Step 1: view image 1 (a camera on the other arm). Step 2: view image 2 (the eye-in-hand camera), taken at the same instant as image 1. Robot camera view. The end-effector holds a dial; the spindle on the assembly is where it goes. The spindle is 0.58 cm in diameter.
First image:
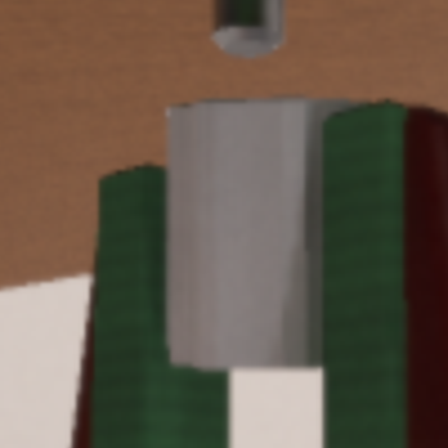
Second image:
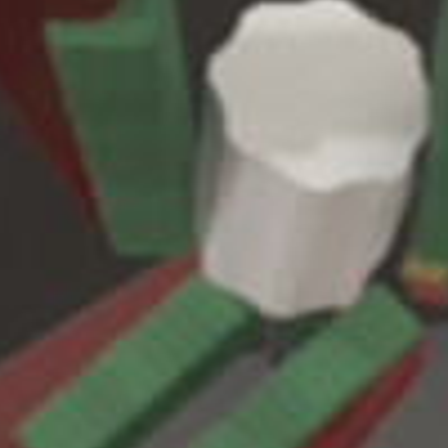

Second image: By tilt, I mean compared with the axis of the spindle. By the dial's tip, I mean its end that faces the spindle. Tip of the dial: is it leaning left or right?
Left.

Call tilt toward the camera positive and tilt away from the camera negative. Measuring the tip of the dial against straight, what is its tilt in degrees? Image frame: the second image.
+9°

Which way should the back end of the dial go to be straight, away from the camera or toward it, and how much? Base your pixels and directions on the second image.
Toward the camera, 9 degrees.

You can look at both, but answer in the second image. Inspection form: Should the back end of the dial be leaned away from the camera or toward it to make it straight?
The back end should be leaned 9° toward the camera.

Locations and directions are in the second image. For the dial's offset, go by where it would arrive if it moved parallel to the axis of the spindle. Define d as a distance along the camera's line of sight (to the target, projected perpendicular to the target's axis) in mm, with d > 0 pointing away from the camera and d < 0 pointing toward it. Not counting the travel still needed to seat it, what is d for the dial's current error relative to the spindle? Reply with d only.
3.1

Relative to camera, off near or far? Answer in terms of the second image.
Far
